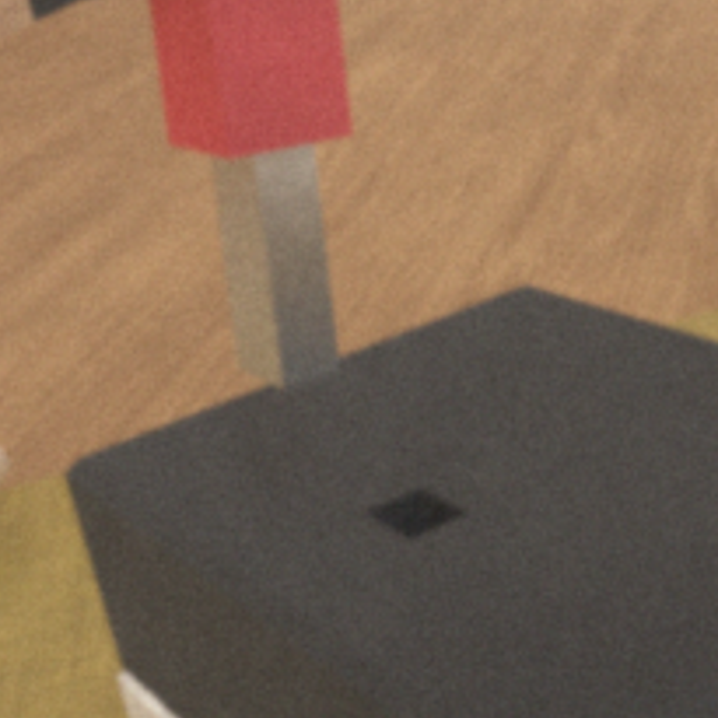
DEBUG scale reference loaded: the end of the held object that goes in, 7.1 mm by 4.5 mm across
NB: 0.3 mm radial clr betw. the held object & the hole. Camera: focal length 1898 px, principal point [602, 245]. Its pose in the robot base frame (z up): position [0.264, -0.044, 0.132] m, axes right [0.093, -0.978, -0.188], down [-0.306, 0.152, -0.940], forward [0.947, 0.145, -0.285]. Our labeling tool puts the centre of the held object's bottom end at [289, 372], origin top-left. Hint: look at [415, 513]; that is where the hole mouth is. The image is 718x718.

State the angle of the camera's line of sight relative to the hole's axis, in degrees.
67°

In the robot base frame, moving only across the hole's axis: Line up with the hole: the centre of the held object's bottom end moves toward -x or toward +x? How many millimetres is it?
+x, 9 mm

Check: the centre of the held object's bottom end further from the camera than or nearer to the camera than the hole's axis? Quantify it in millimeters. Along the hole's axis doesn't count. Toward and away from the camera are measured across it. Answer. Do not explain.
Nearer, 7 mm

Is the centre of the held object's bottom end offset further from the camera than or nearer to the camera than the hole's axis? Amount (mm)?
Nearer, 7 mm

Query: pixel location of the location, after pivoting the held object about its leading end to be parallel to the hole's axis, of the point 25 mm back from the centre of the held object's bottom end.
[201, 29]

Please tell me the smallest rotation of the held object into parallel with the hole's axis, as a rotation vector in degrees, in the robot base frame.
[-6, -4, 0]

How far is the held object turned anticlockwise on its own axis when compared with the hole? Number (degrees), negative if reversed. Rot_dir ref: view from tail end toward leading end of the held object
2

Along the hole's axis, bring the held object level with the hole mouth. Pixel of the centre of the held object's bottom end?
[340, 571]

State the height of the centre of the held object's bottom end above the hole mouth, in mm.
16 mm

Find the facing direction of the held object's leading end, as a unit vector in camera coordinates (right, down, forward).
[0.08, 0.97, 0.23]

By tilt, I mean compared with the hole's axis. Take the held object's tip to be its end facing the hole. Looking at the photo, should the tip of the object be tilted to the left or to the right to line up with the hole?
To the right.

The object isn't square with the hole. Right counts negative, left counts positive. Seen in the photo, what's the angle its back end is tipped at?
-7°

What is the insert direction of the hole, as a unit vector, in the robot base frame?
[0.00, 0.00, -1.00]

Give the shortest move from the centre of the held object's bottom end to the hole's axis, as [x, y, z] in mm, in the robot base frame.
[8.5, -4.0, 0.0]

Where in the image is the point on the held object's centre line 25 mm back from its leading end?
[245, 20]
